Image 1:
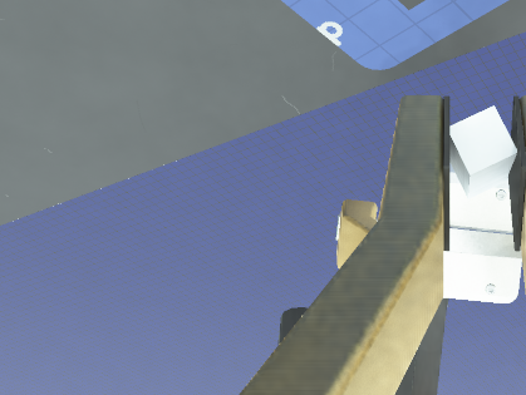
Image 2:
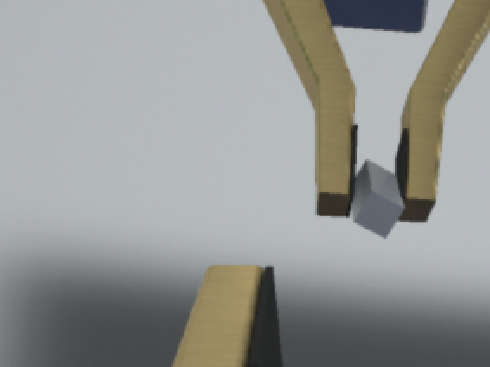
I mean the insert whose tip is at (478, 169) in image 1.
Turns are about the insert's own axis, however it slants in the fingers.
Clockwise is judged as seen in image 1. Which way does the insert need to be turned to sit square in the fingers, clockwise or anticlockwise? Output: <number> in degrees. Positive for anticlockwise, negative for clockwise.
-25

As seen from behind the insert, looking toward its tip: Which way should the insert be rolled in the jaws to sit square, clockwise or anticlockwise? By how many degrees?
clockwise, 25°

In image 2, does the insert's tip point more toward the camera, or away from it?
toward
